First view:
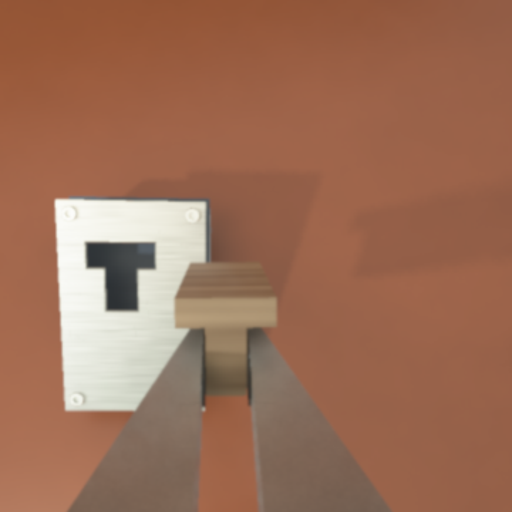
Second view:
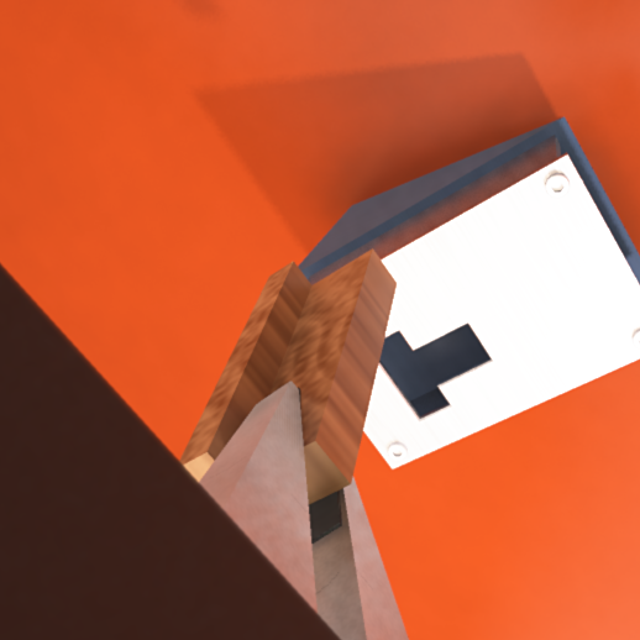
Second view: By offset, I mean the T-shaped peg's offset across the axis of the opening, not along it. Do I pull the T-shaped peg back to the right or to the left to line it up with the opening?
right
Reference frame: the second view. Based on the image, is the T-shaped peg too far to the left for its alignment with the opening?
Yes
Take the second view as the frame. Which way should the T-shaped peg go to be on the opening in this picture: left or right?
right
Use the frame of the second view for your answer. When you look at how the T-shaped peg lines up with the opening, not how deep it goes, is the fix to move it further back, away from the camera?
Yes
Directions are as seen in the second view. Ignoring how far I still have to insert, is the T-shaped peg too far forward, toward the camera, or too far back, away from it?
It's too far forward.
